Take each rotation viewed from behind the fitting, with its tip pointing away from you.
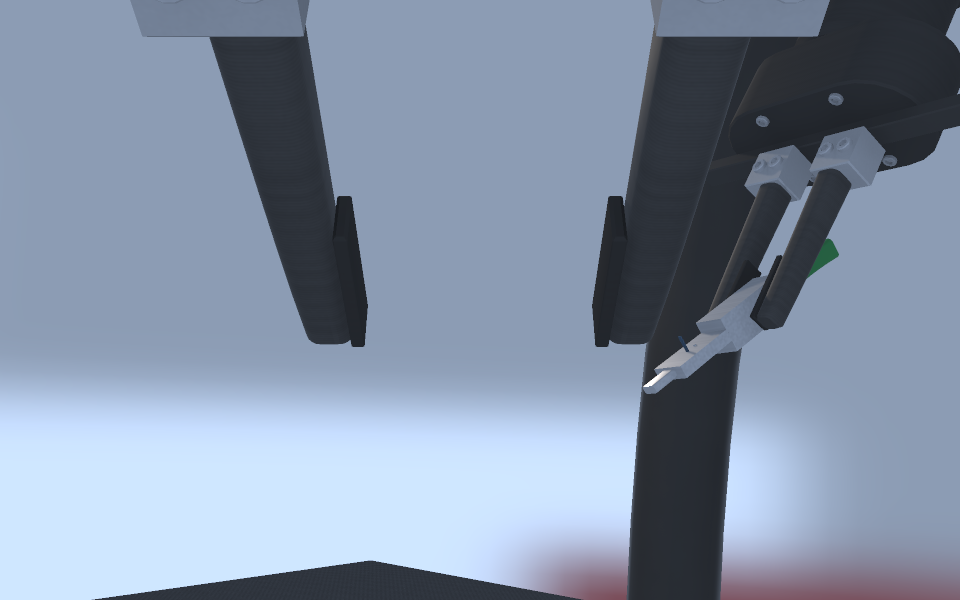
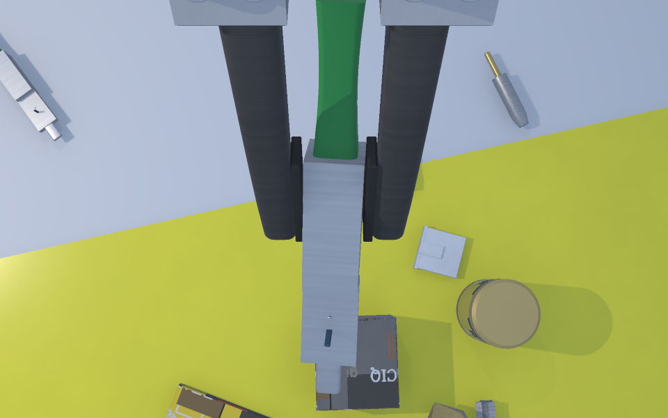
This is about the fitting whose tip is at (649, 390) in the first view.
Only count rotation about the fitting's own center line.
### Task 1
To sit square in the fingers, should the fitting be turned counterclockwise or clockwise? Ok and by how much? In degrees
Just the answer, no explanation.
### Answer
4.5 degrees counterclockwise
